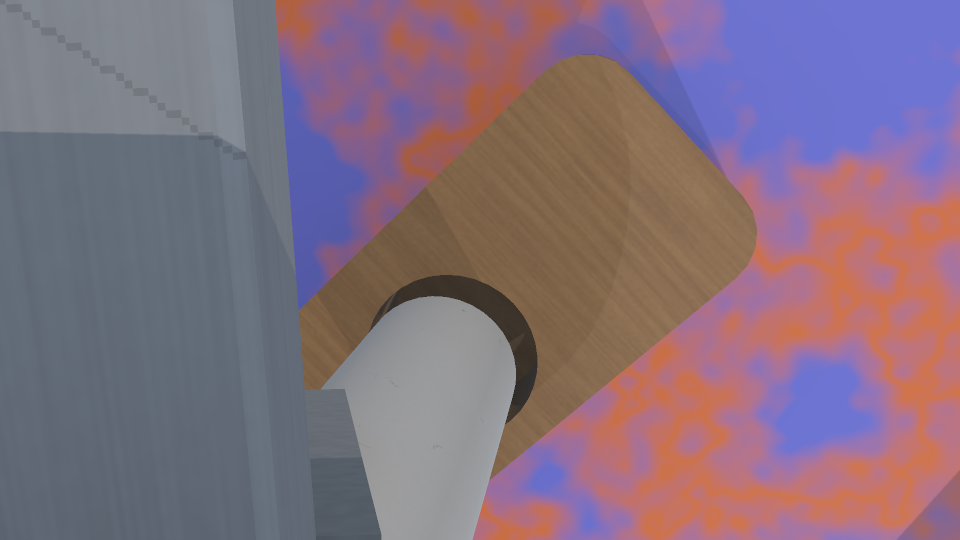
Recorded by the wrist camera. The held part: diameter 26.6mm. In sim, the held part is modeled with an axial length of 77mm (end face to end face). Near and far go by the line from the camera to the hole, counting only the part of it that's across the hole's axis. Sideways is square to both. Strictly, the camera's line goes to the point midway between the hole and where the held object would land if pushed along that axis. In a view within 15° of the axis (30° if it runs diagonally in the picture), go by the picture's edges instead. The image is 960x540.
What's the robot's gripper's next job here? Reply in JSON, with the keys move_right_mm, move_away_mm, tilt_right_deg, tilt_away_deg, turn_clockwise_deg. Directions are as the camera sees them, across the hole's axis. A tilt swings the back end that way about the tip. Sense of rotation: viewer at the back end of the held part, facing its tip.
{"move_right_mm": 0.9, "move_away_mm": -1.1, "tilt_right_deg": 0, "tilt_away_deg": 0, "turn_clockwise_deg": 0}
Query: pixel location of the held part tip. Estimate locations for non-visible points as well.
(440, 367)
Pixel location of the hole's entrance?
(450, 359)
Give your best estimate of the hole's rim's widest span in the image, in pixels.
174
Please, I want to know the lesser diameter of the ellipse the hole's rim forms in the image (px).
161
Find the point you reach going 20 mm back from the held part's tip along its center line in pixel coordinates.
(416, 413)
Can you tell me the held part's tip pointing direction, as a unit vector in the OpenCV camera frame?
[0.14, -0.24, 0.96]
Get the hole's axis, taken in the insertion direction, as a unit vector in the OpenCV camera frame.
[0.14, -0.24, 0.96]
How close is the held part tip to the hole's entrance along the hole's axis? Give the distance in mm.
2.6 mm
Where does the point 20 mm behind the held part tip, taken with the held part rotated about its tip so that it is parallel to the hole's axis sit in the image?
(416, 413)
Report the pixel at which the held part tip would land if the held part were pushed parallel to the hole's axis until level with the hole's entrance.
(443, 362)
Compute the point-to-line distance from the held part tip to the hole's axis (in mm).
1.4
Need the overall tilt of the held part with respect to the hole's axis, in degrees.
0
